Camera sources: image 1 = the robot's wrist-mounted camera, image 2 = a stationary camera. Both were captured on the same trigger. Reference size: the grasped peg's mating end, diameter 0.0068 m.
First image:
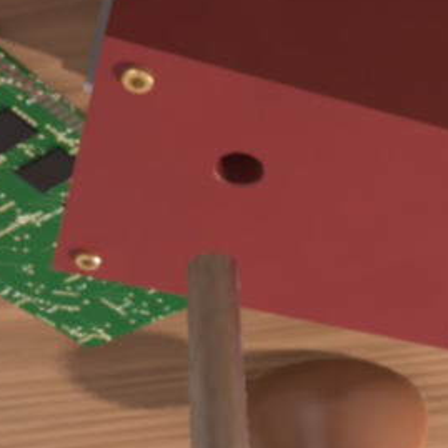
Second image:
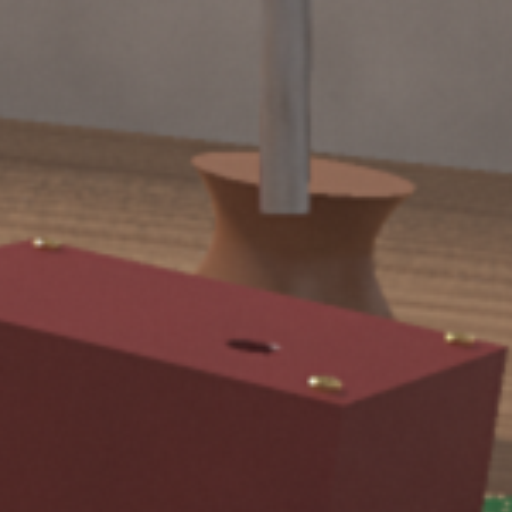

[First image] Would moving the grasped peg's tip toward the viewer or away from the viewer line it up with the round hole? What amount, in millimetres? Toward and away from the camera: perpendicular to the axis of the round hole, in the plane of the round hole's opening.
2.2 mm away
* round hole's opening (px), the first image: (239, 170)
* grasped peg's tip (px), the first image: (212, 266)
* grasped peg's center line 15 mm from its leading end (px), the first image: (216, 364)
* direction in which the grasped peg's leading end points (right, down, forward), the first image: [-0.12, -0.79, 0.60]
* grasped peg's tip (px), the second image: (283, 210)
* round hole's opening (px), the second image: (253, 346)
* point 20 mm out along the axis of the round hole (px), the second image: (271, 204)
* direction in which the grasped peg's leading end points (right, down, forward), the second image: [0.00, 0.98, 0.21]
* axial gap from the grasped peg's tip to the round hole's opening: 19.8 mm
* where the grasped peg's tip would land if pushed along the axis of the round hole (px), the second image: (265, 352)
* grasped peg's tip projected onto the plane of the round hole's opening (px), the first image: (224, 158)
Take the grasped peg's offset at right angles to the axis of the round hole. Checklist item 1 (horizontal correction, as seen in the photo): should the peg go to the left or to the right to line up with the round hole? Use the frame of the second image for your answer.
Left
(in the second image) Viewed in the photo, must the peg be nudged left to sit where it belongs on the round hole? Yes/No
Yes
